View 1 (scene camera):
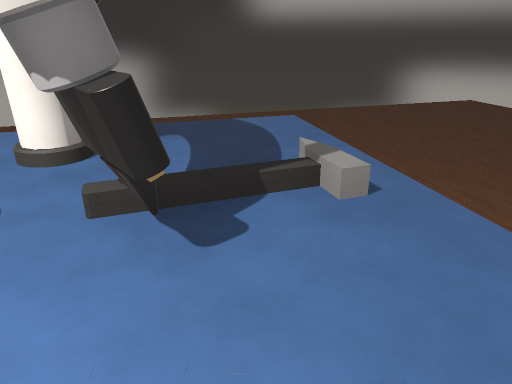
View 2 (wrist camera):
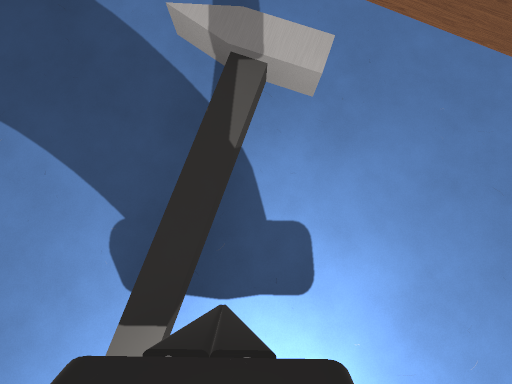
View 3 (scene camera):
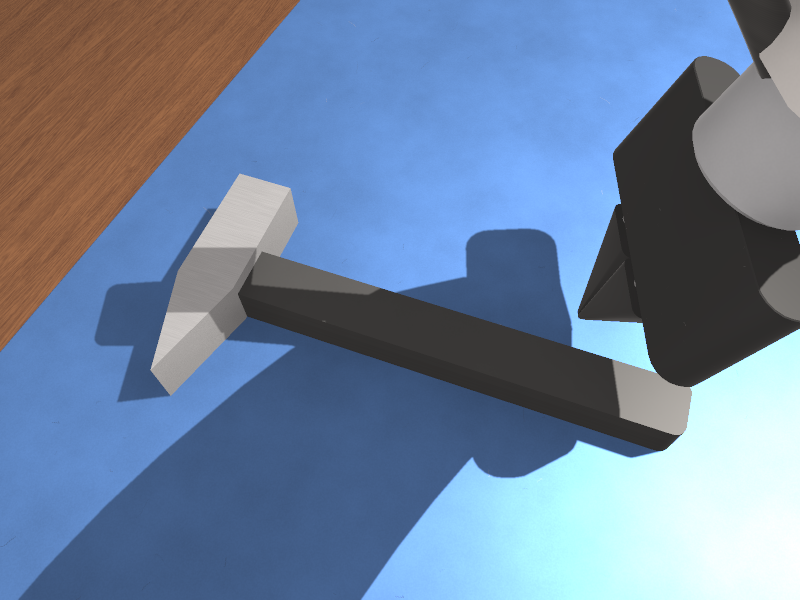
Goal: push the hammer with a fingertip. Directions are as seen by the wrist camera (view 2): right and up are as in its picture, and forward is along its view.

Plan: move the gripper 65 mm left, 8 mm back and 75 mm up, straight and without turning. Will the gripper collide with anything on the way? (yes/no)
yes
